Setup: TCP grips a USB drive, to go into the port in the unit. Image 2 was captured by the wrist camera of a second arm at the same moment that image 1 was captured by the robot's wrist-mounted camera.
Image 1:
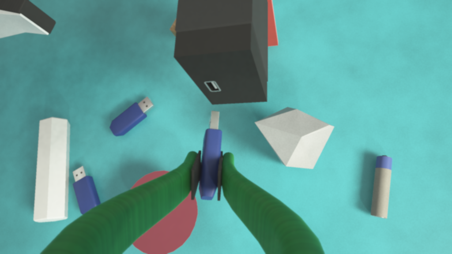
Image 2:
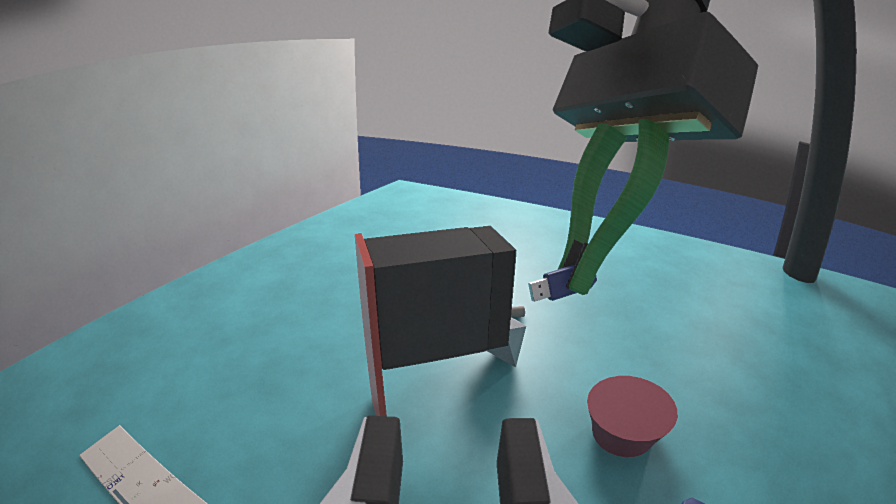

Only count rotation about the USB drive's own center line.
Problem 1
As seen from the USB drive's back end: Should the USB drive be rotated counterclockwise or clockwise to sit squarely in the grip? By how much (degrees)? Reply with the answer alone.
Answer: Counterclockwise, 9°
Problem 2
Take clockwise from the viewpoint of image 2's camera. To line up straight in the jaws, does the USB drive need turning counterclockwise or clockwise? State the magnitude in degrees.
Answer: Clockwise, 9°
